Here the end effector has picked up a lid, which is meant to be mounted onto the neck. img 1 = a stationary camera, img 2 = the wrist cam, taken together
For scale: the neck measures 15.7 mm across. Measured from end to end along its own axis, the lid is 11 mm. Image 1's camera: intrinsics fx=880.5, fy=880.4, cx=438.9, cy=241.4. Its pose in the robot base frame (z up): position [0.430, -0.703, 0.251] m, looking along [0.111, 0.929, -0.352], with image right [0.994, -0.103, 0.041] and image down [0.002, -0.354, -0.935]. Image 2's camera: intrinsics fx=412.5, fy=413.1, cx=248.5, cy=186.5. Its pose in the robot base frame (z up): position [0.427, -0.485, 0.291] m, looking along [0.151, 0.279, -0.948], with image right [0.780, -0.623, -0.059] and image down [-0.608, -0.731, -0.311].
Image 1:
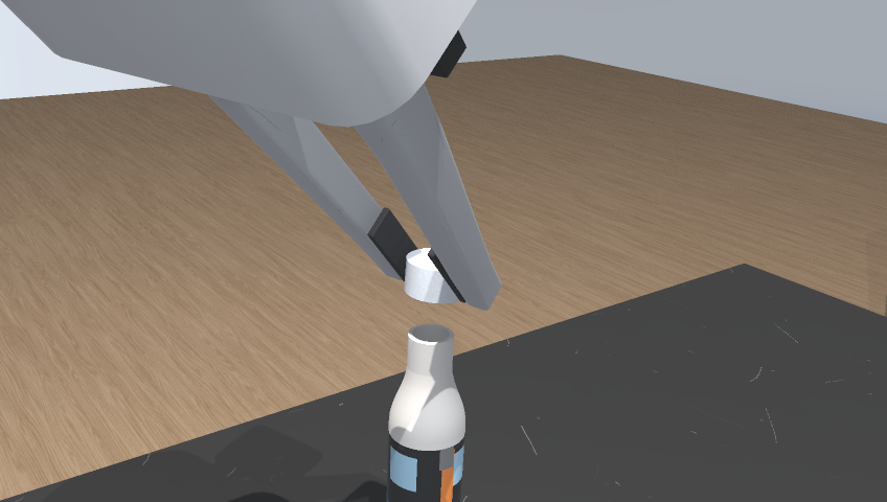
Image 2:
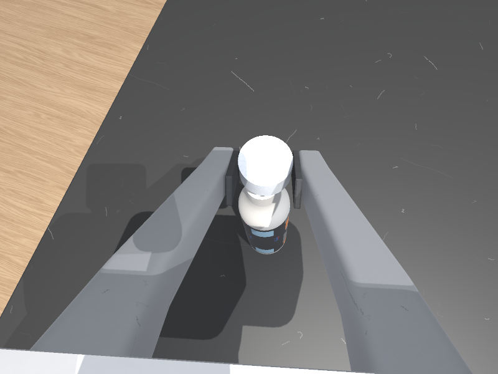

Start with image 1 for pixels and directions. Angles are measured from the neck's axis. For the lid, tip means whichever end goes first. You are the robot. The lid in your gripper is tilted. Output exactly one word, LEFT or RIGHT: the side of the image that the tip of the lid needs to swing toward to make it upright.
RIGHT
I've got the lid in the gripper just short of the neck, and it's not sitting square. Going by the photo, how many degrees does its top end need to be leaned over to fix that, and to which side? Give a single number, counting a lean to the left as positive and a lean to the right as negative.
2.1°
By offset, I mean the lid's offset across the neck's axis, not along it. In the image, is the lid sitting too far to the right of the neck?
Yes
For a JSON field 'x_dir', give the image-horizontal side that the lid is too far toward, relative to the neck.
right
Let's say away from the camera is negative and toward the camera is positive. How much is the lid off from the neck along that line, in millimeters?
+2 mm
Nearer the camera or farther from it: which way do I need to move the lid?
Farther from it.
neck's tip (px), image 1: [430, 333]
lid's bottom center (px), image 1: [435, 291]
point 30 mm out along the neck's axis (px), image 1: [434, 251]
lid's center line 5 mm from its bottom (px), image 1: [436, 277]
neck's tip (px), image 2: [262, 182]
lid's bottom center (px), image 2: [265, 171]
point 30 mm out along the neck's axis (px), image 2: [259, 157]
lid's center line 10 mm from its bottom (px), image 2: [265, 161]
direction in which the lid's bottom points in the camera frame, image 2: [0.04, 0.34, 0.94]
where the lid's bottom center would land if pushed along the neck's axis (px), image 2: [266, 184]
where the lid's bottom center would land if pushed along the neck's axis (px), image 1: [433, 335]
